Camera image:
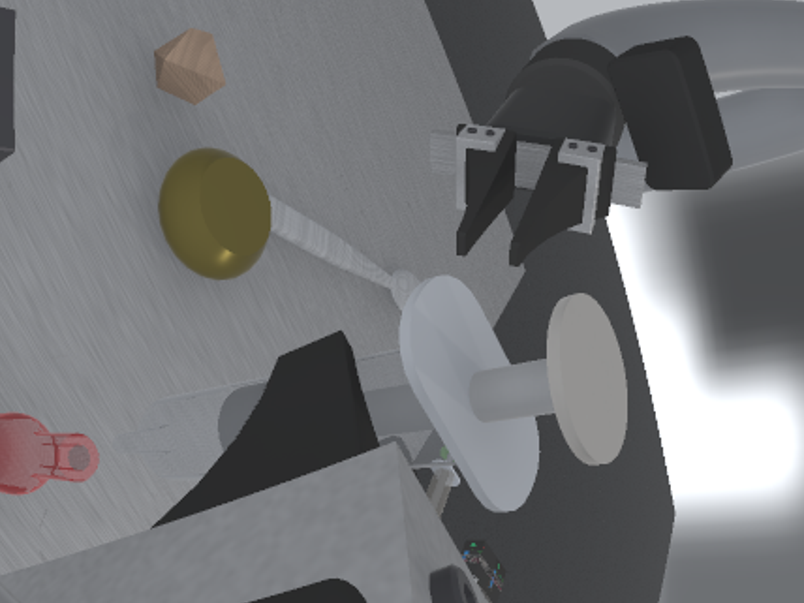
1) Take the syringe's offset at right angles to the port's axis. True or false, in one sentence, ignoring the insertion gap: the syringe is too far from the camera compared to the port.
False, it is not too far from the camera.

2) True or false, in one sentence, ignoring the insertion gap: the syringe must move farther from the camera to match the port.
True, it must move farther from the camera.

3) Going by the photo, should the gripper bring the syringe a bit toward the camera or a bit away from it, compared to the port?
A bit away from the camera, 5 mm.

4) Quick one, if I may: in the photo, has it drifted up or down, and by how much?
Up, 4 mm

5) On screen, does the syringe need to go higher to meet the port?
No

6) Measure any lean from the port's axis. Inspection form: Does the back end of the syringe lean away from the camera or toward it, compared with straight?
The back end leans 5.8° toward the camera.

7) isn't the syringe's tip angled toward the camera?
no

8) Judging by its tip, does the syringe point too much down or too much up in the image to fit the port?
down

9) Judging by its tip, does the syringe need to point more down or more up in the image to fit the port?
up

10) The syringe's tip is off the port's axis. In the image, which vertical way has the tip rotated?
Down
